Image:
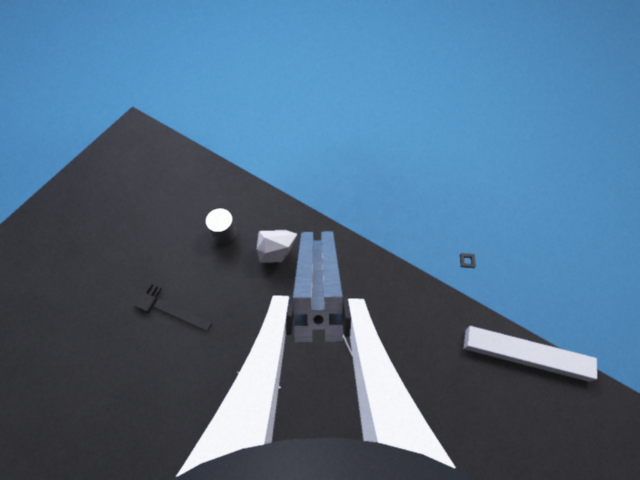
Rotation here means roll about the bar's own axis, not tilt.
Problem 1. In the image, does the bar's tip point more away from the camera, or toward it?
Away
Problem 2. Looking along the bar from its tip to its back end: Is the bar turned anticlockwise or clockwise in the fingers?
Clockwise
